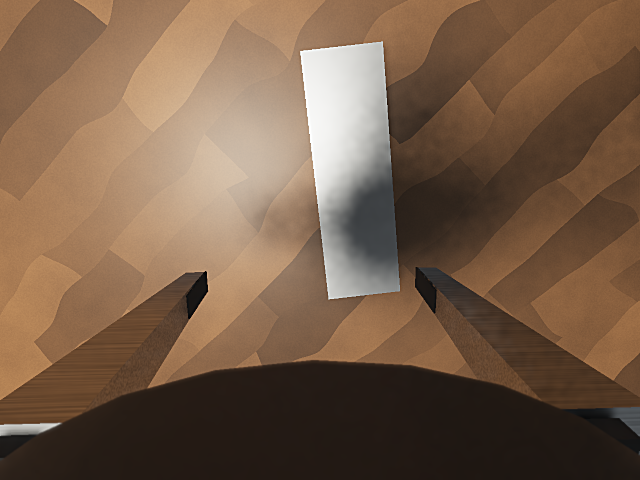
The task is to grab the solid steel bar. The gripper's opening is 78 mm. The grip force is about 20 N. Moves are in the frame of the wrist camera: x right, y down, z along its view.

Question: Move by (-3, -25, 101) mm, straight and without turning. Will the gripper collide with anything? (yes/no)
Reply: yes

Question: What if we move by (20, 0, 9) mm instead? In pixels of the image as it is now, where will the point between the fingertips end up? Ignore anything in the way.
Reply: (362, 276)

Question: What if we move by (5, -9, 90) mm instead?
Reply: (322, 249)

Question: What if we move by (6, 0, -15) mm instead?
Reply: (327, 283)

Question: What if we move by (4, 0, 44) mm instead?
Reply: (321, 270)

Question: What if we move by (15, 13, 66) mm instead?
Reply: (343, 292)

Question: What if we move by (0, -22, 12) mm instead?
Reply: (312, 221)

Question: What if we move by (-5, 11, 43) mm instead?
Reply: (302, 294)

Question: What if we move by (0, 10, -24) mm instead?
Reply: (310, 318)
